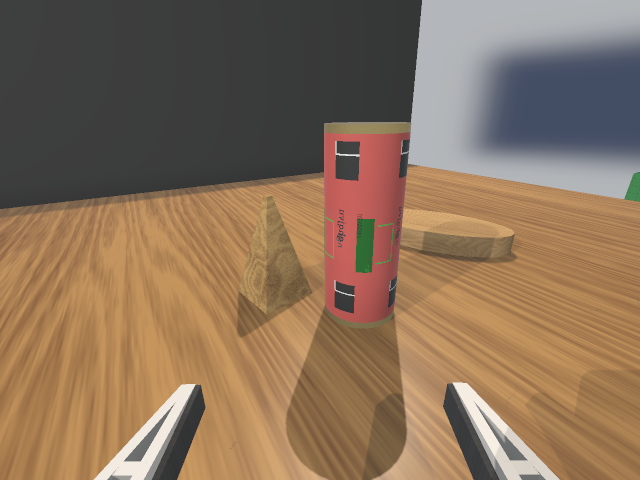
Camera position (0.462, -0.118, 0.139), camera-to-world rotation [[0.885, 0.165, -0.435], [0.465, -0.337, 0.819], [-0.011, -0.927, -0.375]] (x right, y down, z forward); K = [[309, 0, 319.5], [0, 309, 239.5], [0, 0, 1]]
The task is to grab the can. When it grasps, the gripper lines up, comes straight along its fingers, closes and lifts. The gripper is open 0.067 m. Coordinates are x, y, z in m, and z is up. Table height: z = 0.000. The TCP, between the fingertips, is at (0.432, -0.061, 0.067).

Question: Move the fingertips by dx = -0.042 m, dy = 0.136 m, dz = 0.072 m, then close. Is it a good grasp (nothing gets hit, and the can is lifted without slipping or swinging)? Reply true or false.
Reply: false
